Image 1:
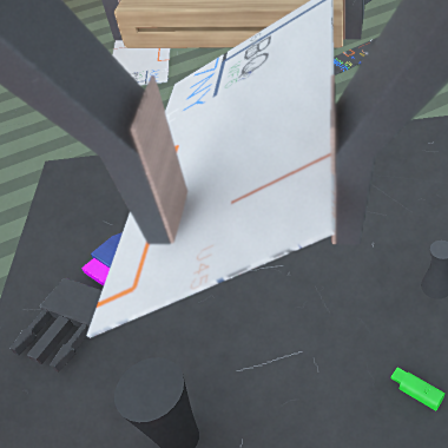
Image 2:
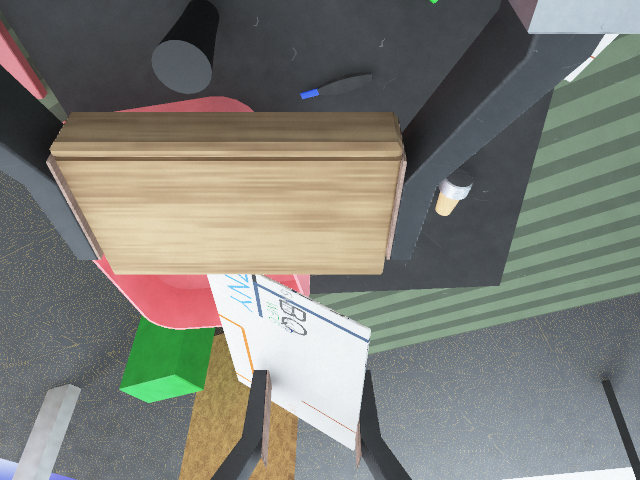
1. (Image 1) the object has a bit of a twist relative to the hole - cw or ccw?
ccw
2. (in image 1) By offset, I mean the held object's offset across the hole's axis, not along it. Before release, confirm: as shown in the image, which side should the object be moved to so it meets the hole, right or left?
Left
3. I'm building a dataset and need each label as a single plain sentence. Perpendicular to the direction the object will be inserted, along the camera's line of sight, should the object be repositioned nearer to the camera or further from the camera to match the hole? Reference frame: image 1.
It should be repositioned further from the camera.
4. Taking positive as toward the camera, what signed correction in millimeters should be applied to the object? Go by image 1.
-3.7 mm
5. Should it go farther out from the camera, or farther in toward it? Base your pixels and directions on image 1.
Farther out from the camera, 3.7 mm.
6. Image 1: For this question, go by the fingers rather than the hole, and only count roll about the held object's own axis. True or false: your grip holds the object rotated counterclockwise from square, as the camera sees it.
True
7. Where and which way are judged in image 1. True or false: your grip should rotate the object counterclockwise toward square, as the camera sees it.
False
